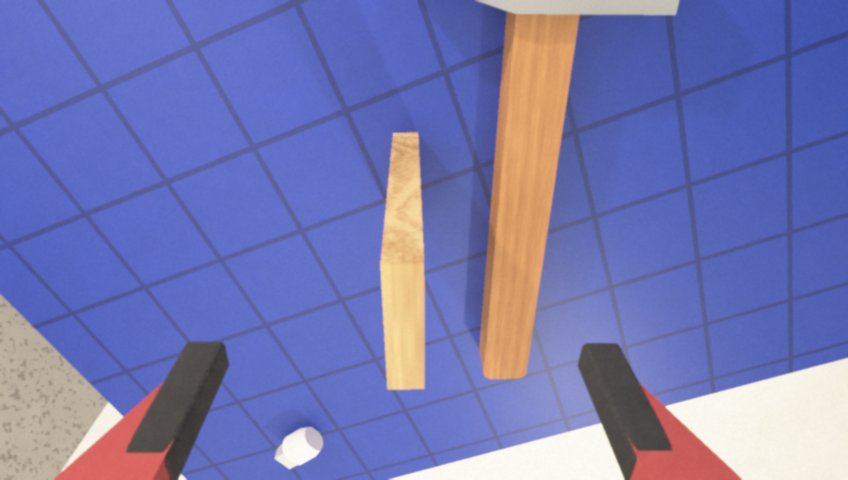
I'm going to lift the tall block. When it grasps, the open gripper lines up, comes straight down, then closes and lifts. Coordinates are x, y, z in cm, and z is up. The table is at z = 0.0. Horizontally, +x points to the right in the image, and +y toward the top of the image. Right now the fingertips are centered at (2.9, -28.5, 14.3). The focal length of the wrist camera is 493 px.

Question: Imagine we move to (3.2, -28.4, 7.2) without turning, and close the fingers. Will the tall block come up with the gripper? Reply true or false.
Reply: true

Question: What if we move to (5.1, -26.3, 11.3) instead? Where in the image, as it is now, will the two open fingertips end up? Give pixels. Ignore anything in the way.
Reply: (327, 218) and (638, 221)

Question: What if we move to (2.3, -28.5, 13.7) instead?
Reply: (211, 338) and (550, 340)
